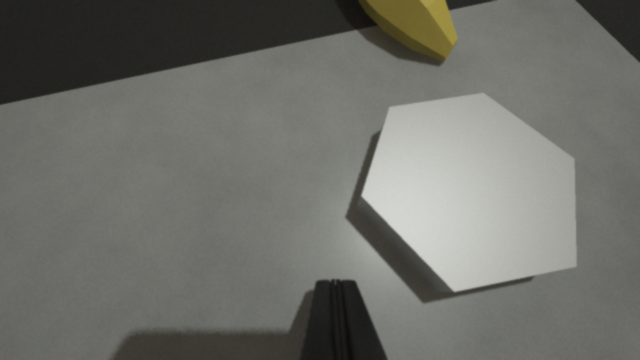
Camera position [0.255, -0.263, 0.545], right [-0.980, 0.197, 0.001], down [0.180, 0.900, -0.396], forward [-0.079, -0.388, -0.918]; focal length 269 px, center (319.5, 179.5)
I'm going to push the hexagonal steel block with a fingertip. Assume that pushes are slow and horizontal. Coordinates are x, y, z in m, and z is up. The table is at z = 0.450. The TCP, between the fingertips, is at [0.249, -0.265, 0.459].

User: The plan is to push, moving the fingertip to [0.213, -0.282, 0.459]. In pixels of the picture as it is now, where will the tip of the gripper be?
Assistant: [432, 208]

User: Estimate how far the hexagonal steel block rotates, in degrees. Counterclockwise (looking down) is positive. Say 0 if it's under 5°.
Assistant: 0

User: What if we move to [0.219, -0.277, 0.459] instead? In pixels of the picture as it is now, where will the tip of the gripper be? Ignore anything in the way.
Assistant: [419, 226]
